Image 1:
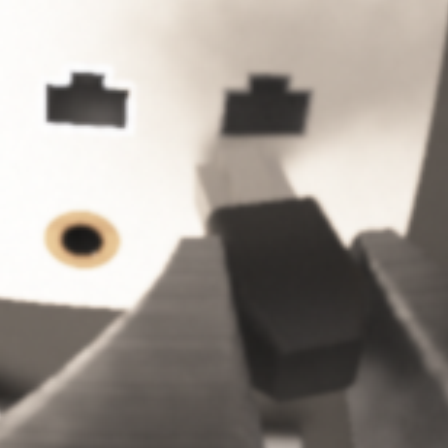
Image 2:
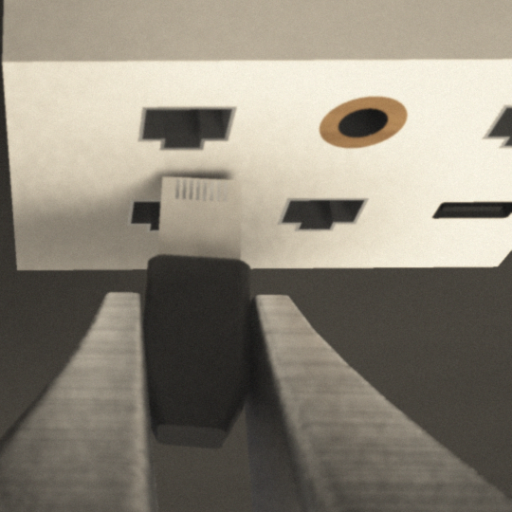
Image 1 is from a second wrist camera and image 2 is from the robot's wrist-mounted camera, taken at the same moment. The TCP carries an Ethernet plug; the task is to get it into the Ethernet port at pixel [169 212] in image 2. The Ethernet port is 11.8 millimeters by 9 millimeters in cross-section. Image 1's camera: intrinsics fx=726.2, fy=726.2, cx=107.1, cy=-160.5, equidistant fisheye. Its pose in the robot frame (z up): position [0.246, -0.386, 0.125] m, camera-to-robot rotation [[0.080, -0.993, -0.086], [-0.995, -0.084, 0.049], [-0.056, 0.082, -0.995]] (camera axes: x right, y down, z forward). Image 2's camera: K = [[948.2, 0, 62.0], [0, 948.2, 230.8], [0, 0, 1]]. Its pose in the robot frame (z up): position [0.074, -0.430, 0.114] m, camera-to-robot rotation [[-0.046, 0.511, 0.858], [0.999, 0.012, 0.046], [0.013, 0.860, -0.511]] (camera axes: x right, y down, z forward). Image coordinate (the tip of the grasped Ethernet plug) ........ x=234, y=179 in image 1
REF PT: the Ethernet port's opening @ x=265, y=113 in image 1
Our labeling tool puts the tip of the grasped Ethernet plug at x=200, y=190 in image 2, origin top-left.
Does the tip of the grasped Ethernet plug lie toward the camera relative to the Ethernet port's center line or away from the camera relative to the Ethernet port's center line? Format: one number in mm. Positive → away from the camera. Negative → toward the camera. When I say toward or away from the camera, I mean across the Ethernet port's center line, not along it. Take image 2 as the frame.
-9

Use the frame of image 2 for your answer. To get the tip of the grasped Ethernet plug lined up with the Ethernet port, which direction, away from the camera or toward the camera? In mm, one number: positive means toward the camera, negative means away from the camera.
-9

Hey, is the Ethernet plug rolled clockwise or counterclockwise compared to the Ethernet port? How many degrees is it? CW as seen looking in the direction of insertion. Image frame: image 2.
Counterclockwise, 4°

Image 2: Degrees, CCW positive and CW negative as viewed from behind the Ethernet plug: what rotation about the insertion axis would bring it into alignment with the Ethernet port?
-4°

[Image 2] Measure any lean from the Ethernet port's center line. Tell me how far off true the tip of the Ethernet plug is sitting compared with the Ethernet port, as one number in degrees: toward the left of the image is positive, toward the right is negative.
-7°
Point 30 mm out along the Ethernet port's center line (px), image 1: x=306, y=237
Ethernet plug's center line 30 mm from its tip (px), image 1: x=294, y=317
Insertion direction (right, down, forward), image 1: [0.06, -0.08, 1.00]
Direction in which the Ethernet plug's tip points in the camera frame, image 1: [-0.06, -0.09, 0.99]
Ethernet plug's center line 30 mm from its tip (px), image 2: x=193, y=374
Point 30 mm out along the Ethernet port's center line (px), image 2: x=183, y=388
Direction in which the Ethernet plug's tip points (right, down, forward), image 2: [0.11, -0.85, 0.51]
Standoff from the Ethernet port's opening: 2 mm
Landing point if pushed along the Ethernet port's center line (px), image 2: x=199, y=178
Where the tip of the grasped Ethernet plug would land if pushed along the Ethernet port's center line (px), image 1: x=232, y=172

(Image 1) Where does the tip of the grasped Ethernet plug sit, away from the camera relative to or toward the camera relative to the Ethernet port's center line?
Away

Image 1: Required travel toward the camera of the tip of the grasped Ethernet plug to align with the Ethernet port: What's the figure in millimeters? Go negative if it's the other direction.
+8

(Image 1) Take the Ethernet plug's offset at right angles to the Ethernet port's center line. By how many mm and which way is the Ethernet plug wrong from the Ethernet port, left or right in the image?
7 mm left
